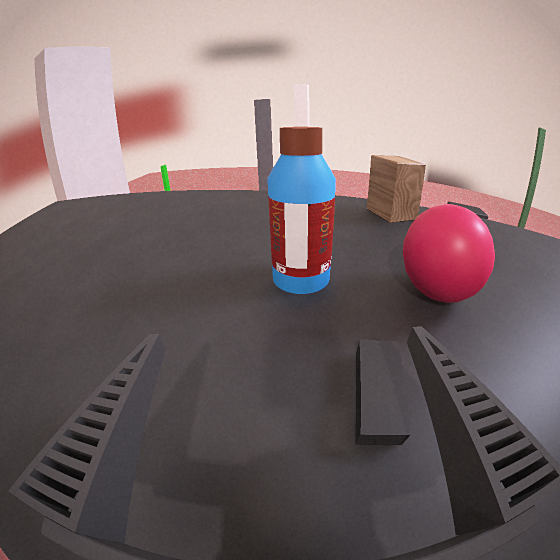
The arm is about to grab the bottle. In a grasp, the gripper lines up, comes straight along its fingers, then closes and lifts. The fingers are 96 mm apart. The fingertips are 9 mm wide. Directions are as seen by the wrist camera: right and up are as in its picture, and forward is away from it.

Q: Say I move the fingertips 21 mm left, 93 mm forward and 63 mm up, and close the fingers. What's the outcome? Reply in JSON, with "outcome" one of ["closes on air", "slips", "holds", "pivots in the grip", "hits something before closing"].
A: {"outcome": "hits something before closing"}

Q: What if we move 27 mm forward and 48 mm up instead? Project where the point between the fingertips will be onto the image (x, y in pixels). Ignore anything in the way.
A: [284, 225]

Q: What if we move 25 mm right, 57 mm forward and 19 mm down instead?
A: [326, 350]

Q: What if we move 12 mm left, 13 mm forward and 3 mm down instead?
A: [257, 341]

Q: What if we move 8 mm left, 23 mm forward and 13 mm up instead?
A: [266, 302]

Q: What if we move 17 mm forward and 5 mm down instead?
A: [285, 345]

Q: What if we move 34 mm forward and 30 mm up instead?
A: [284, 265]

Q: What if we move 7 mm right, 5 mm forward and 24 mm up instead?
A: [305, 275]

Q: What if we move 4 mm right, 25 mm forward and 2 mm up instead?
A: [294, 326]
